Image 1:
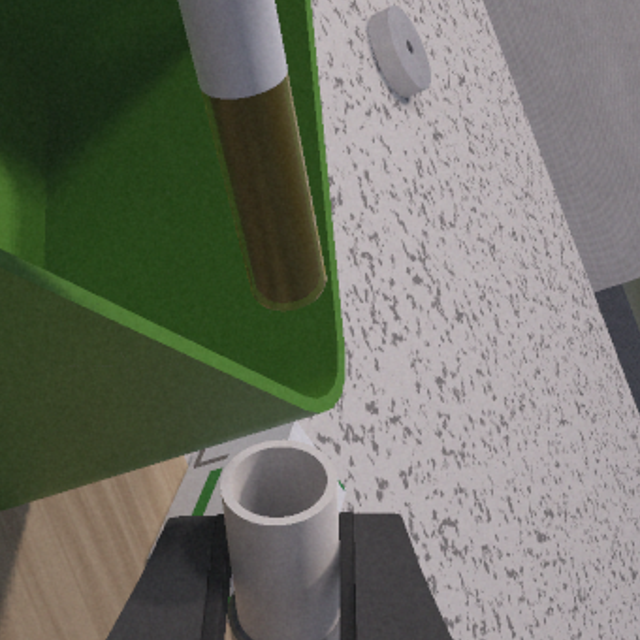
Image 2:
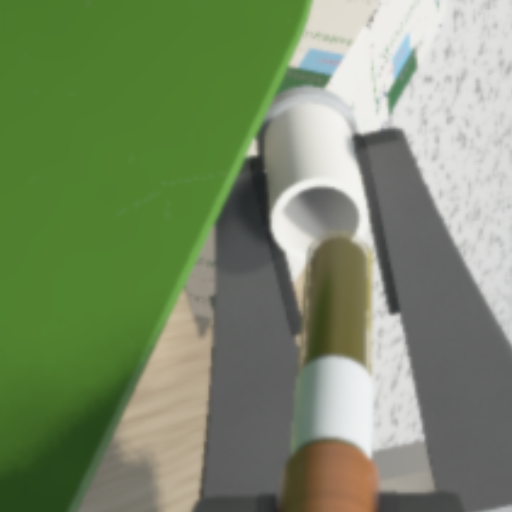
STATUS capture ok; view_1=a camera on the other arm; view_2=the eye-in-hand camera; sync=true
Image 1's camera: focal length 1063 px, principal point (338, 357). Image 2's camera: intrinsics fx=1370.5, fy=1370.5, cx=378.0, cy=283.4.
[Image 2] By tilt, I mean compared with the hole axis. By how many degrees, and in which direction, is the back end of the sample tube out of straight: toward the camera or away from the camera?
2°, away from the camera

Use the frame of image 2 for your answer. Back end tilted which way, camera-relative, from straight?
Away from the camera.

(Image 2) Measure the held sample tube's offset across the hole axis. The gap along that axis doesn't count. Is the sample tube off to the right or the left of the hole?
It's off to the right.

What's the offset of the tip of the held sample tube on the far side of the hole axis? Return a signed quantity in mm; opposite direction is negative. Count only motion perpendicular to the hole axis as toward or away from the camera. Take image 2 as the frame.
-9.2

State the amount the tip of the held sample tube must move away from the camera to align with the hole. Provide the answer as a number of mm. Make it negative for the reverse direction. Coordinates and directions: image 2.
9.2

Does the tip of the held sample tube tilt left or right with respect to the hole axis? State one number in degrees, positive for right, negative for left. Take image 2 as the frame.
7

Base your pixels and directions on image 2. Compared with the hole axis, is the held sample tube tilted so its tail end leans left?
Yes
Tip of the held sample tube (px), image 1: (290, 289)
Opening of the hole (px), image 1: (278, 480)
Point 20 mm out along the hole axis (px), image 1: (269, 370)
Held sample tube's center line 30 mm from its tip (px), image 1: (243, 75)
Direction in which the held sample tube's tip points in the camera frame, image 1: [0.14, 0.74, 0.65]
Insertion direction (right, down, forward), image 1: [0.02, 0.77, 0.64]
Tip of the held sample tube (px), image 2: (339, 255)
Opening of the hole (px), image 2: (320, 220)
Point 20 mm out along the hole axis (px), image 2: (330, 286)
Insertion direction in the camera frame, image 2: [-0.11, -0.55, 0.83]
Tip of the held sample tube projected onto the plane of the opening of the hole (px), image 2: (324, 170)
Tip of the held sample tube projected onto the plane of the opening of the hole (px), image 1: (299, 434)
